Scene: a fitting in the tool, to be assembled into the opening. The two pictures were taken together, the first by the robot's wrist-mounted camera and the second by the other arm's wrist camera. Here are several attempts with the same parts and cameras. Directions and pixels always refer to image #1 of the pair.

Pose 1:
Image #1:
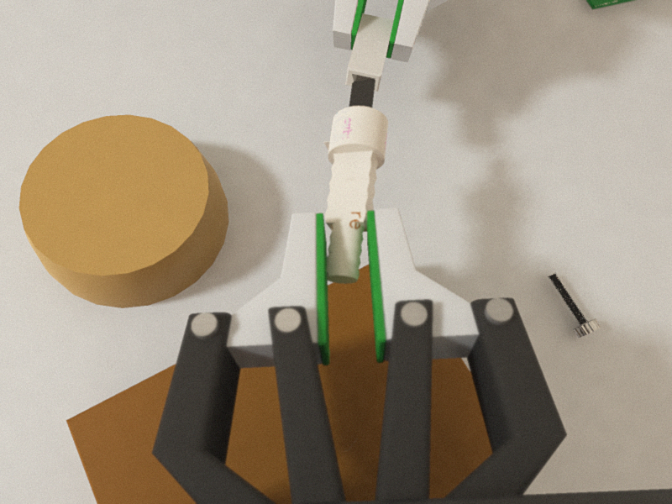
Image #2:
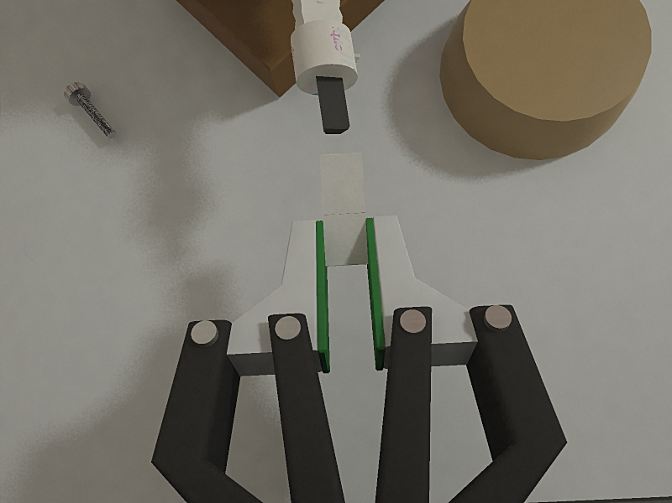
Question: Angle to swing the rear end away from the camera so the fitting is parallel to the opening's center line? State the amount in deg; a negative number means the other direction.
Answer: -9

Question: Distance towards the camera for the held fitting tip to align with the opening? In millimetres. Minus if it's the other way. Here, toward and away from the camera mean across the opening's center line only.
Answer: -3.3

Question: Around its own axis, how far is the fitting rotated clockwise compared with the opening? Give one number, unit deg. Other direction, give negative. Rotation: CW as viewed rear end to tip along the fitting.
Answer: -22

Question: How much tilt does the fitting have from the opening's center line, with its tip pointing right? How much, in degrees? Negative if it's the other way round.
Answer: -6

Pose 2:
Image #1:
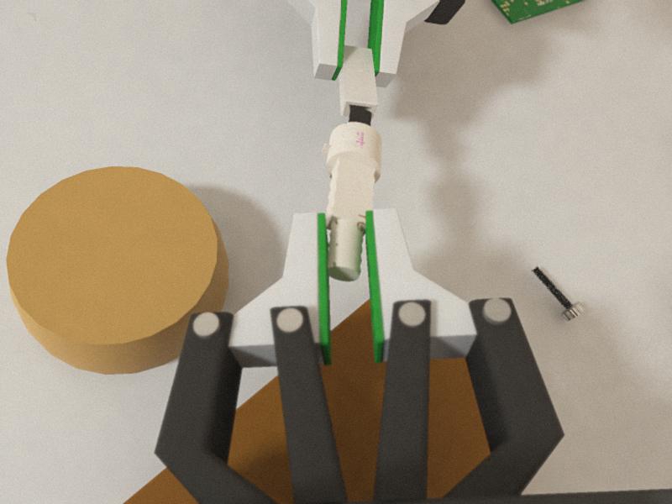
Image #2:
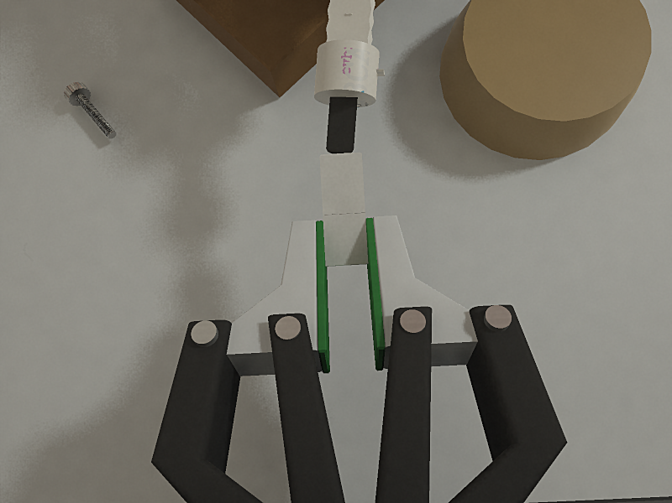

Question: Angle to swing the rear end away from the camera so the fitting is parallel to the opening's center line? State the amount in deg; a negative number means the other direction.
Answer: 3

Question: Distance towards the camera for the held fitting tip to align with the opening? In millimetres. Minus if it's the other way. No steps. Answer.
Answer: 0.0

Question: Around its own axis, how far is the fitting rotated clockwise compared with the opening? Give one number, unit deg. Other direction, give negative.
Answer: 9

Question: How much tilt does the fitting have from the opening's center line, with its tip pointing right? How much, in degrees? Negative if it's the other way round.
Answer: 7

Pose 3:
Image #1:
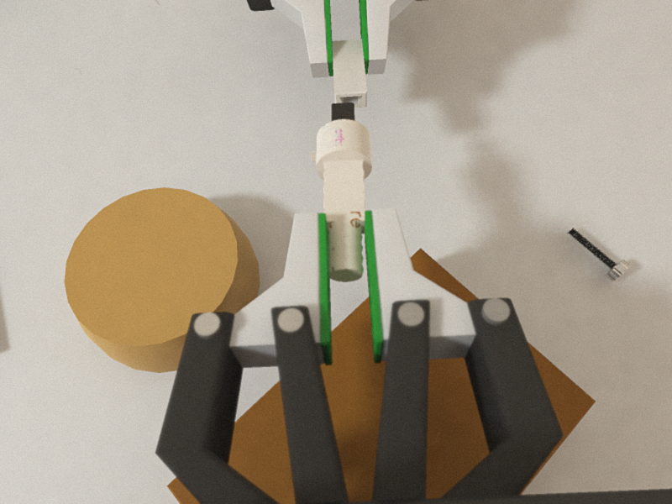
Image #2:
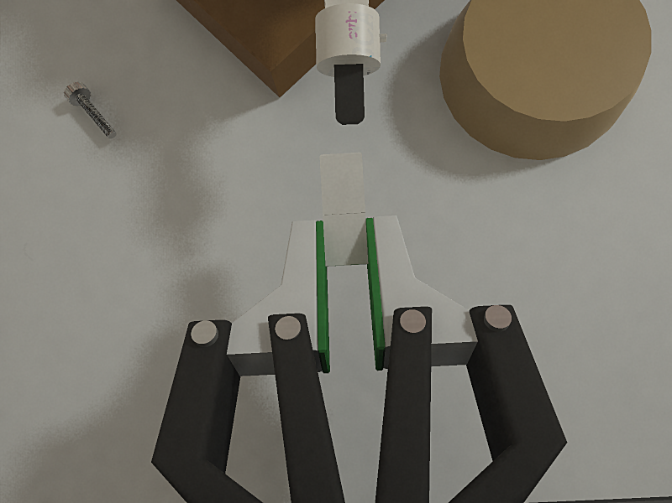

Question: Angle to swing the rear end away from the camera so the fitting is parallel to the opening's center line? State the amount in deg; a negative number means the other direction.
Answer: 1

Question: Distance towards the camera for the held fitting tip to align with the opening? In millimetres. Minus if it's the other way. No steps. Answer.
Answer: -3.5

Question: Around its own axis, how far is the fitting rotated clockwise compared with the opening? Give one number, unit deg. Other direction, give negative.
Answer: 0

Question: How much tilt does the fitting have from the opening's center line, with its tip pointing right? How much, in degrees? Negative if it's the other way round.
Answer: 2

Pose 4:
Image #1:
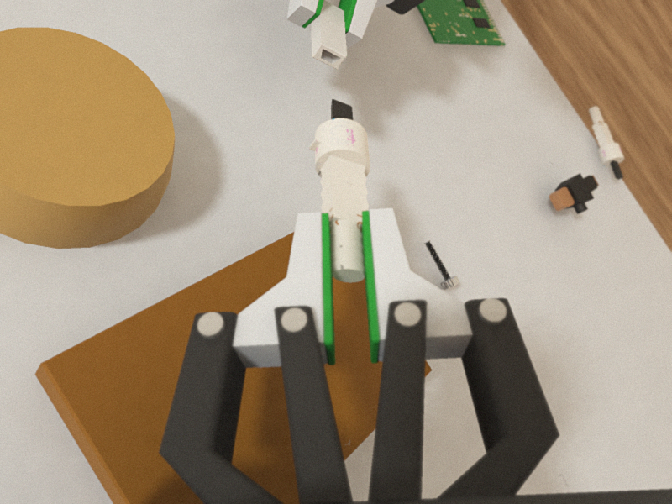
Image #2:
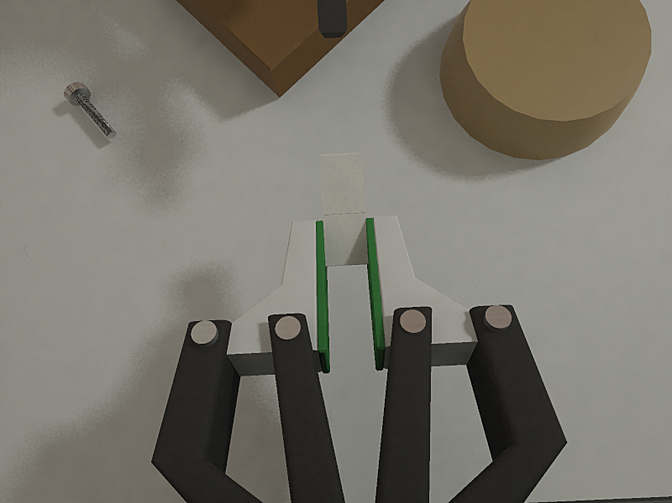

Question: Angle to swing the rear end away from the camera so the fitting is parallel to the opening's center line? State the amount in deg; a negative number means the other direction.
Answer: 0

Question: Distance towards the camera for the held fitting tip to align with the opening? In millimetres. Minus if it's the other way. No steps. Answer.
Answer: -3.0

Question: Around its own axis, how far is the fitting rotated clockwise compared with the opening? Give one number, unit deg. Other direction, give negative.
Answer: -5

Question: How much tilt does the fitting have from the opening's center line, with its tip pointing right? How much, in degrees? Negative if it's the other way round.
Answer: 0

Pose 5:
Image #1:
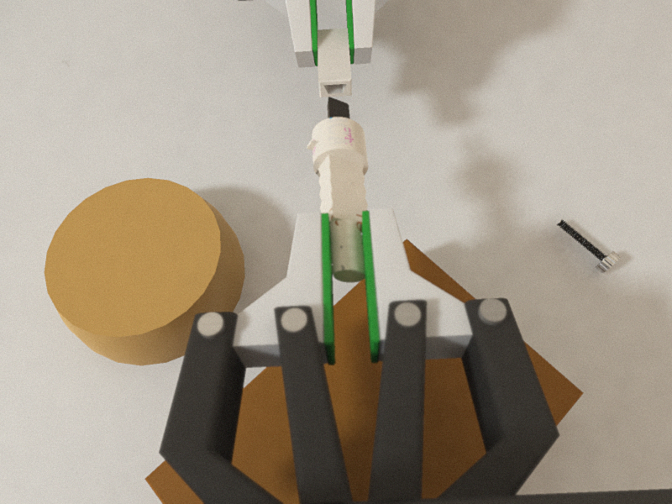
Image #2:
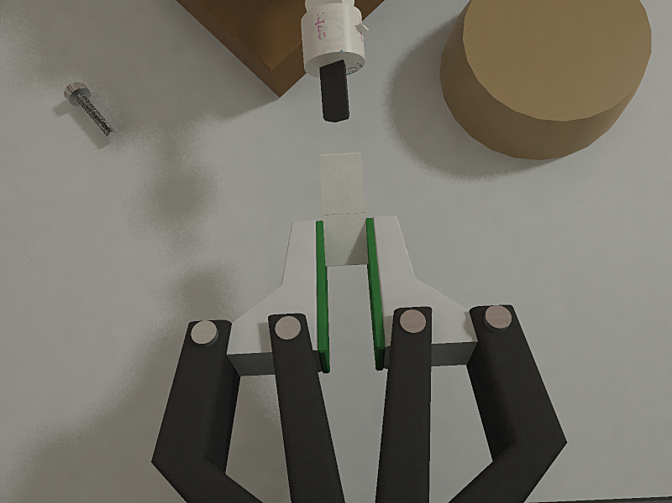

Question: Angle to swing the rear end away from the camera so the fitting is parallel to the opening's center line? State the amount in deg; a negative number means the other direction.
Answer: -2

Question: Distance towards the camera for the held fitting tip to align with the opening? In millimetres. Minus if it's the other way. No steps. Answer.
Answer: -1.5

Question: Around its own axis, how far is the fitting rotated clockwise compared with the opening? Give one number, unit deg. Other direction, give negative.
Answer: 30

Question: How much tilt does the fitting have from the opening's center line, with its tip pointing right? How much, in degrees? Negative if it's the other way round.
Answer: -1

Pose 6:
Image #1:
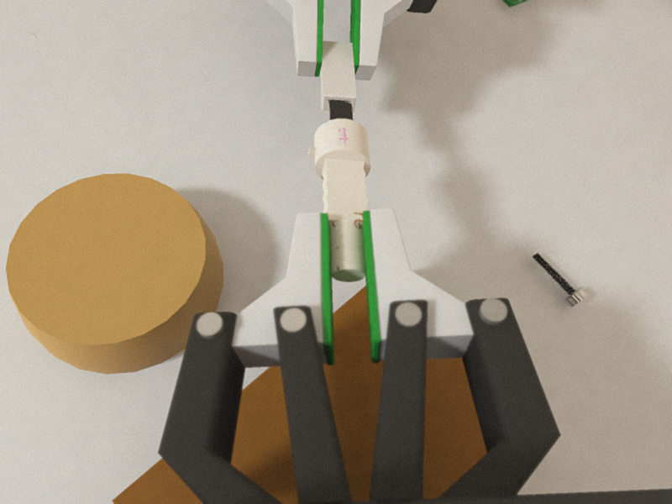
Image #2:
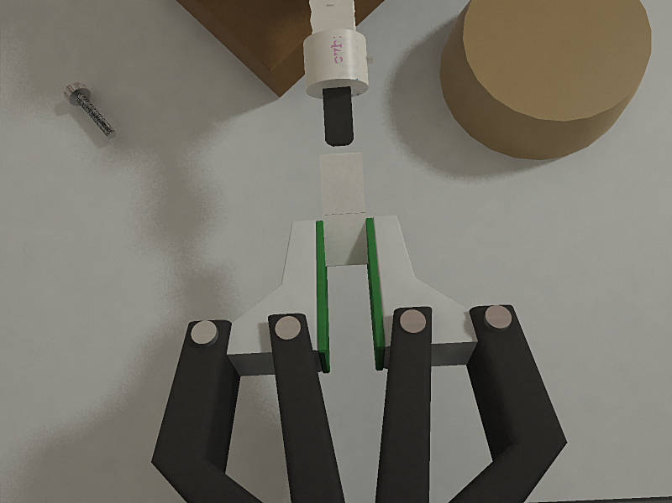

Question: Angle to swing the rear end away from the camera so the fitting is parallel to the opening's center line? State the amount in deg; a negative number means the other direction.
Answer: 0

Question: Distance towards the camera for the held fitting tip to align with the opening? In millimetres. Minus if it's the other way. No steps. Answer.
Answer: -1.5

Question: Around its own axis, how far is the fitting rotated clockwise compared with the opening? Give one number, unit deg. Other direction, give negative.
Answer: 4

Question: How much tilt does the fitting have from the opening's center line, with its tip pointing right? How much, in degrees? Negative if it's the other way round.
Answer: 0
